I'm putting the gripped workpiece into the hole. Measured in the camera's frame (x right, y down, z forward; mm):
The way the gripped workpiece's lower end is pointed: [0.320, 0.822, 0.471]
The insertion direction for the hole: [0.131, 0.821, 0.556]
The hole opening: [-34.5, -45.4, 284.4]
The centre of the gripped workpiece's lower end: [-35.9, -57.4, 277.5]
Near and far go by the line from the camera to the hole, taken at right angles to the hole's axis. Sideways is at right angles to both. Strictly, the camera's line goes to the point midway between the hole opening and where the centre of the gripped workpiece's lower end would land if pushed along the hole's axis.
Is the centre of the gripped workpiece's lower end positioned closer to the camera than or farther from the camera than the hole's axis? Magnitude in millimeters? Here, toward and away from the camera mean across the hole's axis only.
farther, 1.0 mm

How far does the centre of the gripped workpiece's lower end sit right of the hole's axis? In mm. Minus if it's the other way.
+0.6

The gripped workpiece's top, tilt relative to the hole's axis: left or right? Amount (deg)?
left, 10°

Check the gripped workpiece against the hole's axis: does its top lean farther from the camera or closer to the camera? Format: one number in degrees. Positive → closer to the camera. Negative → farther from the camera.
-6
